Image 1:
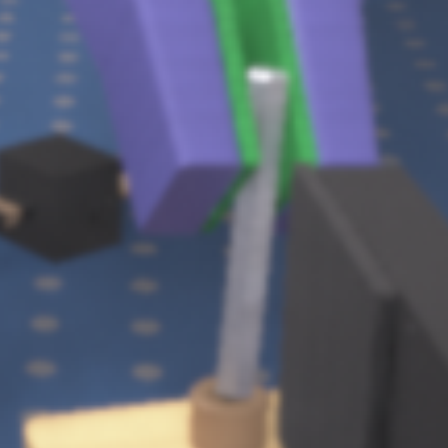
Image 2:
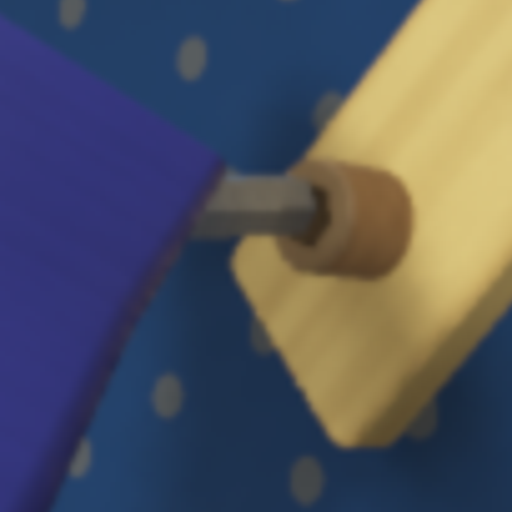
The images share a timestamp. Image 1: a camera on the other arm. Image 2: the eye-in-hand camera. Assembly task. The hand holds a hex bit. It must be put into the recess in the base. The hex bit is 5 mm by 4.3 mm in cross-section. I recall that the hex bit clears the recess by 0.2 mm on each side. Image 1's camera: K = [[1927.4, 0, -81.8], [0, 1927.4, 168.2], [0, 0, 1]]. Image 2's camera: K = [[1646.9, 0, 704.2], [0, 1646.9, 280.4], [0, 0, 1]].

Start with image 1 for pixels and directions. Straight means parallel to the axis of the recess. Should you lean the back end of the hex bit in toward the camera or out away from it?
toward
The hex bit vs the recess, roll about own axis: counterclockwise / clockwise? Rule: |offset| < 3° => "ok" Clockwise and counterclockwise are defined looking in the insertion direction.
Counterclockwise
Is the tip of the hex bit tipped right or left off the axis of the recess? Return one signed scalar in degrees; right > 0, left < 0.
-3
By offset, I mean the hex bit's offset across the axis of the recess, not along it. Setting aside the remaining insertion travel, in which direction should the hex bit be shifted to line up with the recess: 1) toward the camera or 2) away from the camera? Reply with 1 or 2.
2
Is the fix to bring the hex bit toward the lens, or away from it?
Away from the lens, 1.0 mm.
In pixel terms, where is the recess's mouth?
(230, 392)
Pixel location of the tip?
(234, 393)
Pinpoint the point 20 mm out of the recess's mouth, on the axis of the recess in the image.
(238, 236)
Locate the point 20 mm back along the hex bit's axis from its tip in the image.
(251, 230)
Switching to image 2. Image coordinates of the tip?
(297, 204)
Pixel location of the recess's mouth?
(308, 214)
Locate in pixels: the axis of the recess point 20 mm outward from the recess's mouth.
(87, 181)
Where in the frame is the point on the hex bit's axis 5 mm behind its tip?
(247, 205)
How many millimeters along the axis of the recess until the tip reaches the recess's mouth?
0.4 mm
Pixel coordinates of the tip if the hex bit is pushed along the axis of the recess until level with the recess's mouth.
(301, 205)
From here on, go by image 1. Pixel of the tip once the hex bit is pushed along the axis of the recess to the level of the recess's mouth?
(234, 396)
